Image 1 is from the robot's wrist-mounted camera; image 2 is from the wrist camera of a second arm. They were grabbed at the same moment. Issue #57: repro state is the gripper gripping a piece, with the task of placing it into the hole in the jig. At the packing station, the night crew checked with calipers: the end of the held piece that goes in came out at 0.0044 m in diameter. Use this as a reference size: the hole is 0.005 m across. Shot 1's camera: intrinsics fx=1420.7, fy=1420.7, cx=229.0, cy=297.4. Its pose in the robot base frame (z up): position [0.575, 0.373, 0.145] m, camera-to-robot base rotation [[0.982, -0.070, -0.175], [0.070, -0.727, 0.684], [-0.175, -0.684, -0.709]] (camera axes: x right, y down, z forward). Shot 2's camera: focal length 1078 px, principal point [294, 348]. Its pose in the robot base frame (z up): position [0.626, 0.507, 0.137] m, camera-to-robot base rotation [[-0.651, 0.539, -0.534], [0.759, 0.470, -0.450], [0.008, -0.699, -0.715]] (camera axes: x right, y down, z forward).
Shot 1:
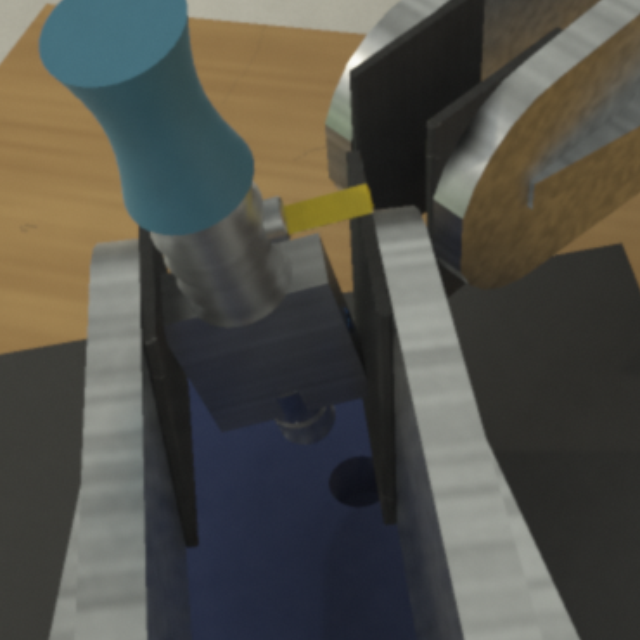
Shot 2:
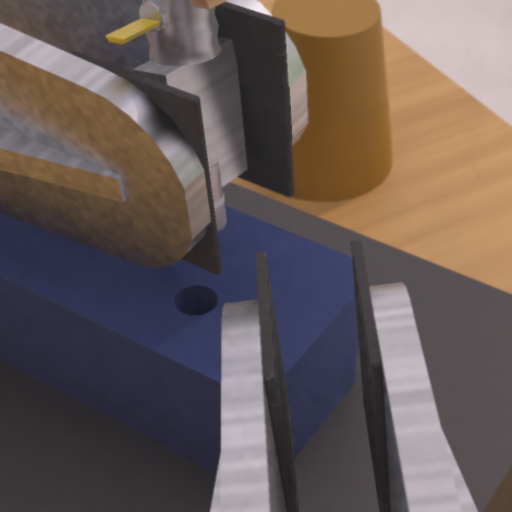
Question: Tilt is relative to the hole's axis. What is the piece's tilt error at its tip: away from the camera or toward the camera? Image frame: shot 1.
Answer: The tip is off by 9.1° away from the camera.

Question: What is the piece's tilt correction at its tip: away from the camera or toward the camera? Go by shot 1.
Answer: The tip needs 9.1° toward the camera.

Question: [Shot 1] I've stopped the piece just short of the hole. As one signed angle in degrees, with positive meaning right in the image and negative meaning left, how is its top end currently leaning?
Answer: -7.1°

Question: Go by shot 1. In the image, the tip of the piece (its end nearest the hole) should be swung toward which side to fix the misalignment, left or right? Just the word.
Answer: left
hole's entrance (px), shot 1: [360, 481]
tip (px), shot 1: [308, 422]
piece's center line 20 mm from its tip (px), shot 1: [236, 277]
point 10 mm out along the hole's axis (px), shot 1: [345, 402]
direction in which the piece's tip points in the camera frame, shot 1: [0.28, 0.54, 0.80]
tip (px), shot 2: [207, 227]
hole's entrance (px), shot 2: [196, 300]
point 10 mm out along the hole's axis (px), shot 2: [190, 232]
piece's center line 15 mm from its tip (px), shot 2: [190, 97]
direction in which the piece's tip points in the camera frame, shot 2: [0.06, 0.82, 0.57]
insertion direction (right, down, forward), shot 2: [-0.01, 0.70, 0.72]
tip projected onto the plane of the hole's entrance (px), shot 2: [210, 285]
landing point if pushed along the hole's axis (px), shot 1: [323, 488]

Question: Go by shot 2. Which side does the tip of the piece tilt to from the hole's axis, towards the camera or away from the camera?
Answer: towards

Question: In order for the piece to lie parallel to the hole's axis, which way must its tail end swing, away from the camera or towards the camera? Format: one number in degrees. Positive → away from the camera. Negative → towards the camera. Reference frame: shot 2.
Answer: -11.1
